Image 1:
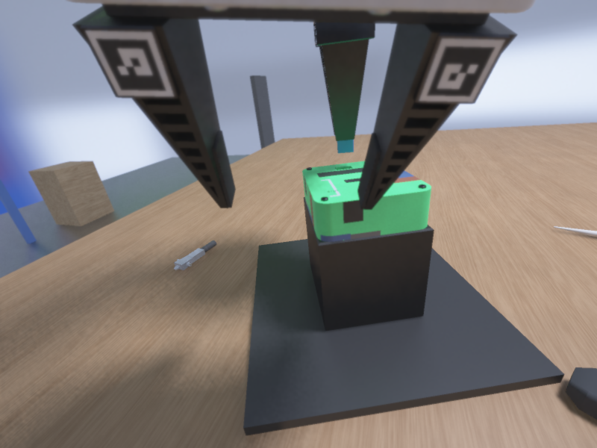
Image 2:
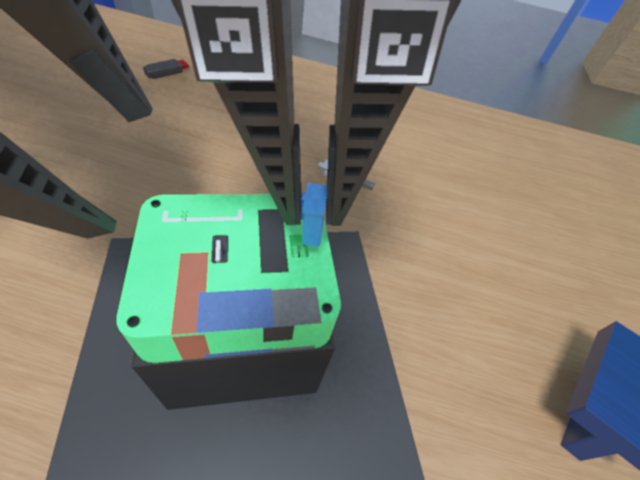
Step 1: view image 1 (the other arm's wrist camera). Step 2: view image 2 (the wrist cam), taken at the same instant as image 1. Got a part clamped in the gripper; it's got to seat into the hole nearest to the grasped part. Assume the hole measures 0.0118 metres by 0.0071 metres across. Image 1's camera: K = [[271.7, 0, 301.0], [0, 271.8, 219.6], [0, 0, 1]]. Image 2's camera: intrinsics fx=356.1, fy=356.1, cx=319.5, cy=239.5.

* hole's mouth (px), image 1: (343, 167)
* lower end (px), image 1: (345, 151)
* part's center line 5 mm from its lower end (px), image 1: (345, 144)
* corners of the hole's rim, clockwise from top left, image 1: (334, 167), (350, 165), (353, 168), (336, 170)
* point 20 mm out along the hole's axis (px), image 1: (342, 139)
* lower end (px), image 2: (313, 234)
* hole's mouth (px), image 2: (298, 245)
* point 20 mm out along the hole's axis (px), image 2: (303, 212)
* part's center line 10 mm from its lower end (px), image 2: (314, 216)
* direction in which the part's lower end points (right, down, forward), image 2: [-0.06, 0.64, 0.77]
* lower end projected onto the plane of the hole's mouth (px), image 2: (310, 251)
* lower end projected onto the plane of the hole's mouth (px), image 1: (346, 166)

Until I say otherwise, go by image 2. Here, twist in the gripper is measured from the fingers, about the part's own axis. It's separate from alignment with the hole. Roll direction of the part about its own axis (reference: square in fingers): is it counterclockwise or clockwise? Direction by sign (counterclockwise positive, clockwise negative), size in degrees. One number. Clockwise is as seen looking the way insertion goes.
-6.8

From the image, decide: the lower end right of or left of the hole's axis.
right

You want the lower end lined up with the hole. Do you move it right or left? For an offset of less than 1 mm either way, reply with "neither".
left

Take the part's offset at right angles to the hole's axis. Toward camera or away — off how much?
1.7 mm toward the camera.

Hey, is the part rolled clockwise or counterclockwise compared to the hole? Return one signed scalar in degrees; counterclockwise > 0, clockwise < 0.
-14.8

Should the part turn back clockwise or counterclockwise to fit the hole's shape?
counterclockwise

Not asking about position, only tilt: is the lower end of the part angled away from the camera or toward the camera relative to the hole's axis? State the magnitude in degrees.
0.6° toward

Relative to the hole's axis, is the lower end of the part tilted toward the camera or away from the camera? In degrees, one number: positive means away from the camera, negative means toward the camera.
-0.6

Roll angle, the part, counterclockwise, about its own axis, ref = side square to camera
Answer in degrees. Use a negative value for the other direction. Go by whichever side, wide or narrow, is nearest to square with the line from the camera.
-4.1

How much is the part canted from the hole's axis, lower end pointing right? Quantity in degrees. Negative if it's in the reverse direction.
+3.8

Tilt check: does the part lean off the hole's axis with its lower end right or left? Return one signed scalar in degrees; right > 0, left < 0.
+3.8

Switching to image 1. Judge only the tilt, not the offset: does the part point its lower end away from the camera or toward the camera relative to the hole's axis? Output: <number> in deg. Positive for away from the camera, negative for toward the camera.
+3.8
